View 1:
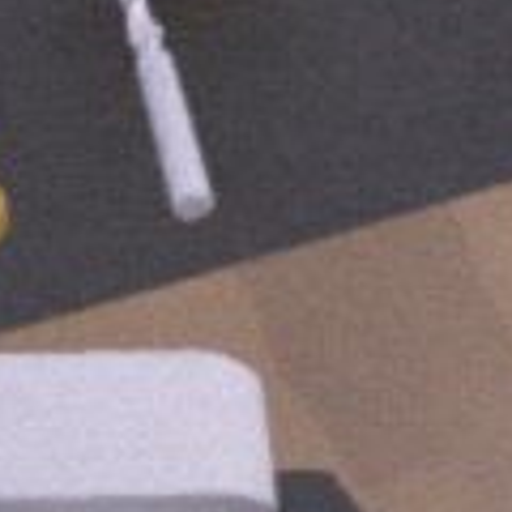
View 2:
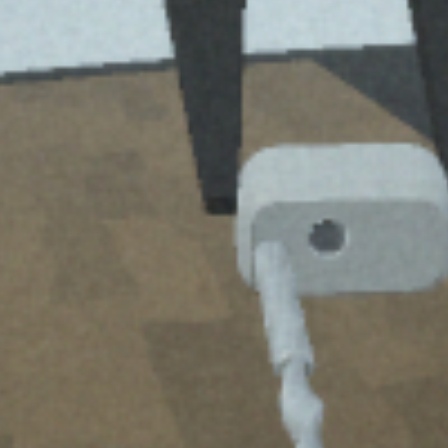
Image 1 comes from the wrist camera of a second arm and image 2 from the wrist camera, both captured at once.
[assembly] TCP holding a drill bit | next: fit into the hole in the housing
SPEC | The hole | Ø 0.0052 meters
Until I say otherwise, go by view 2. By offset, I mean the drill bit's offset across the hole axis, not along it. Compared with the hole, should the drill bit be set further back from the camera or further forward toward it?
Further back

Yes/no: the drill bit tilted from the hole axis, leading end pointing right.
no

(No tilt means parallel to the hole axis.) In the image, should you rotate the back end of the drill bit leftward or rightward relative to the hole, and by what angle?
Leftward, 6°
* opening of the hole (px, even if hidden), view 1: [123, 388]
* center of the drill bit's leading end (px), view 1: [193, 208]
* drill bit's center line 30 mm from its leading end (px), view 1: [147, 40]
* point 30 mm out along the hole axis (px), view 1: [114, 175]
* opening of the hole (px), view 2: [327, 239]
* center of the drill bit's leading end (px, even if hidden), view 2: [269, 255]
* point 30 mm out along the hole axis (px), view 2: [339, 354]
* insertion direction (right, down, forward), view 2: [-0.03, -0.43, 0.90]
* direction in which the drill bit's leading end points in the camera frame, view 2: [-0.14, -0.43, 0.89]
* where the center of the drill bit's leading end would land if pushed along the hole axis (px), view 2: [270, 196]
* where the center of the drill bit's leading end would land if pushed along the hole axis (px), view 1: [209, 345]

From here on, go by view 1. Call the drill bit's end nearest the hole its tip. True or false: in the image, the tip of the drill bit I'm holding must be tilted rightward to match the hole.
False
